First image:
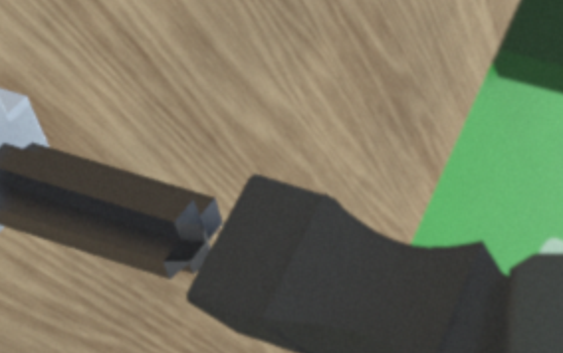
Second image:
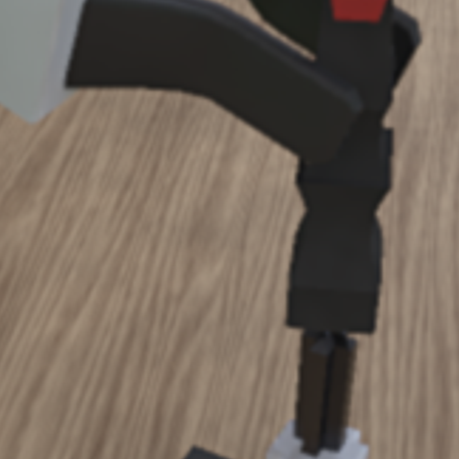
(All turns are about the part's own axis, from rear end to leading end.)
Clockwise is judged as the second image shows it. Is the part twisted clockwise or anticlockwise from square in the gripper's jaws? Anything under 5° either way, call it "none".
anticlockwise
